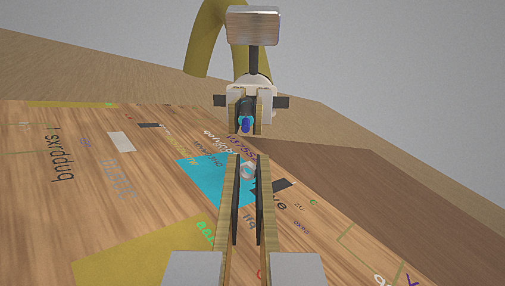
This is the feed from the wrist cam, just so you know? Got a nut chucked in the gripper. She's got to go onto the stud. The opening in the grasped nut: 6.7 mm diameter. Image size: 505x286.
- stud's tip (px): (245,129)
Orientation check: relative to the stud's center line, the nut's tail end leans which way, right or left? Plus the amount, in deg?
Can't tell exactly from this view: probably between 44.0° left and 12.0° left. A closer look or another angle would help.
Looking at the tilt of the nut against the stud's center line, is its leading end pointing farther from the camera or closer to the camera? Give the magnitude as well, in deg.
Can't tell exactly from this view: probably between 0.0° and 35.0° farther. I'd look again from closer, or from another side.
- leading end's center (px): (249,168)
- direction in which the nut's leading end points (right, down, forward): [0.33, -0.36, 0.87]
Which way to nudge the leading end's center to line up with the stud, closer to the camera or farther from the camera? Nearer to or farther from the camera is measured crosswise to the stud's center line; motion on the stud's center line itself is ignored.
closer
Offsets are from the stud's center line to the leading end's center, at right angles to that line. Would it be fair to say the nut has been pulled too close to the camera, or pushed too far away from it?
pushed
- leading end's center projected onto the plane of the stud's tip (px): (249,142)
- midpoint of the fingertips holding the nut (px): (247,170)
